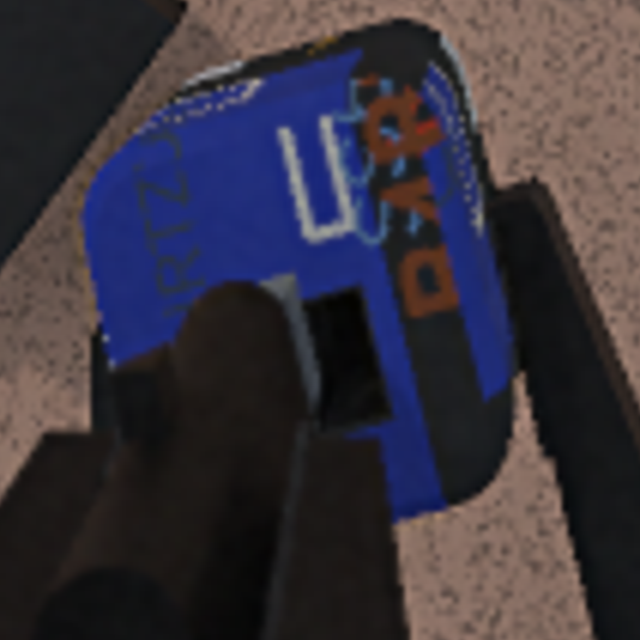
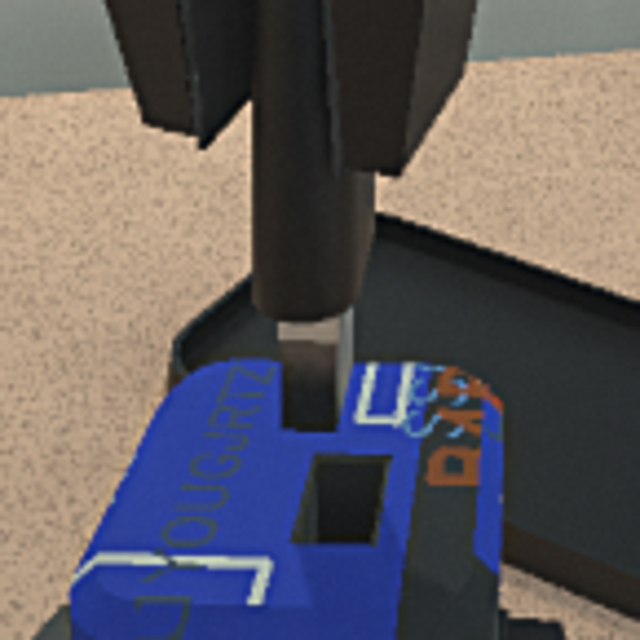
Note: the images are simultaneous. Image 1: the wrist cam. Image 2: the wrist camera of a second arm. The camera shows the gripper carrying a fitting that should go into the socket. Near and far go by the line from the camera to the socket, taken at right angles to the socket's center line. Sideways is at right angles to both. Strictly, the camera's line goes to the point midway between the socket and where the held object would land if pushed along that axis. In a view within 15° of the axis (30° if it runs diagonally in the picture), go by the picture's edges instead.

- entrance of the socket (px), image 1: (339, 362)
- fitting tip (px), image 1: (280, 333)
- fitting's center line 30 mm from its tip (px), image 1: (197, 573)
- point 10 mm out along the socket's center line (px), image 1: (319, 420)
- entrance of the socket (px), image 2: (343, 496)
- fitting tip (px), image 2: (317, 399)
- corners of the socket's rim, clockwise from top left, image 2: (318, 456), (386, 458), (371, 541), (296, 539)
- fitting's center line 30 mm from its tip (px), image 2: (317, 26)
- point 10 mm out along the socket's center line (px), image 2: (343, 370)
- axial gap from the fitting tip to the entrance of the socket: 5 mm
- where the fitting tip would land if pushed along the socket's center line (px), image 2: (318, 456)
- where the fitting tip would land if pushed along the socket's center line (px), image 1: (291, 309)
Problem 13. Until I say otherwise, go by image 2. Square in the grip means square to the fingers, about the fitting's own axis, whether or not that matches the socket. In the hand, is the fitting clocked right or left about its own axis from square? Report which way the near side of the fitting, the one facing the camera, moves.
right
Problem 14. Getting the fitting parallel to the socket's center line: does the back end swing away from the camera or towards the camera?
away
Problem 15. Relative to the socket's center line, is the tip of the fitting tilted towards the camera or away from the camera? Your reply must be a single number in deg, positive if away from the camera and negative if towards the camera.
3
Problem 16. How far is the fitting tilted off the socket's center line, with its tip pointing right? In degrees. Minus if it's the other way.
0
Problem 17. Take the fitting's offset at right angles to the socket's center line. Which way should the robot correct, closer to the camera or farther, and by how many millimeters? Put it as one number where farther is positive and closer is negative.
-5 mm
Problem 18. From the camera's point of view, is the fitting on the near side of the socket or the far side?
The far side.
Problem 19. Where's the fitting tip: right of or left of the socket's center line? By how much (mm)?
left, 2 mm
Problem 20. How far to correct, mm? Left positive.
-2 mm
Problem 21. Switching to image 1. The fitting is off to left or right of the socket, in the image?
Left
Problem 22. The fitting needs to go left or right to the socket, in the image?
Right
